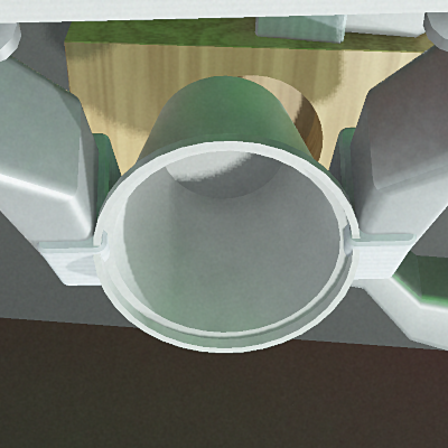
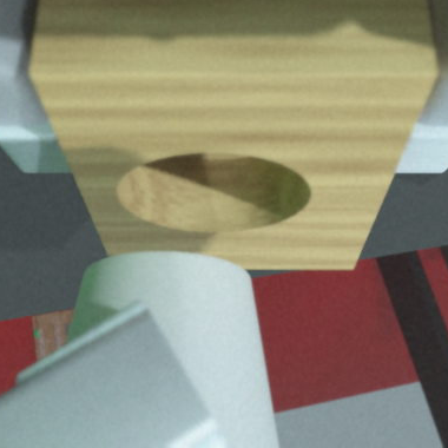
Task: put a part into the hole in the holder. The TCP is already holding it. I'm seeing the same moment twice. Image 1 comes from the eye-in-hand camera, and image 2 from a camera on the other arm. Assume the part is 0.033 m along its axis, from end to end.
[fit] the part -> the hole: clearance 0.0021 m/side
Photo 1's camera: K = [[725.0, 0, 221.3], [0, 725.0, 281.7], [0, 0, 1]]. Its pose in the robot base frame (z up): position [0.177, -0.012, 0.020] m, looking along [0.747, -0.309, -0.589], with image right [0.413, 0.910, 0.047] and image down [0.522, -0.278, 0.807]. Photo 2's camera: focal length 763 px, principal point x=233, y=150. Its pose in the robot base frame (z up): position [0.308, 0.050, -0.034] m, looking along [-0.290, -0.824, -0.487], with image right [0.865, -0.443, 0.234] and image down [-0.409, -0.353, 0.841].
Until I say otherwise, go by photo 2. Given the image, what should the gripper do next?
Shift the part 6.5 mm right and 5.7 mm toward the camera. Then guide it straight in.
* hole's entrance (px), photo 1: x=248, y=145
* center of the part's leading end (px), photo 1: x=223, y=141
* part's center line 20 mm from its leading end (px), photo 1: x=225, y=206
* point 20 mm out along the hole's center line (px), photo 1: x=253, y=204
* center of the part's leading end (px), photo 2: x=167, y=280
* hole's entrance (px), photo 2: x=214, y=196
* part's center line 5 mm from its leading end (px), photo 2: x=166, y=313
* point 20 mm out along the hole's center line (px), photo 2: x=212, y=332
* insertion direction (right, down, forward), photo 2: [0.00, -0.89, 0.46]
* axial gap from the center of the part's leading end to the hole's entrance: 11.0 mm
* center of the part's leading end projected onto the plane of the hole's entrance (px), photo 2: x=170, y=210
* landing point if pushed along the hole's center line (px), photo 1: x=222, y=112
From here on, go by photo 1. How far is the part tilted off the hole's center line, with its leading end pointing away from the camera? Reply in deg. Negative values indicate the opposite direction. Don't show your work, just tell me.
0
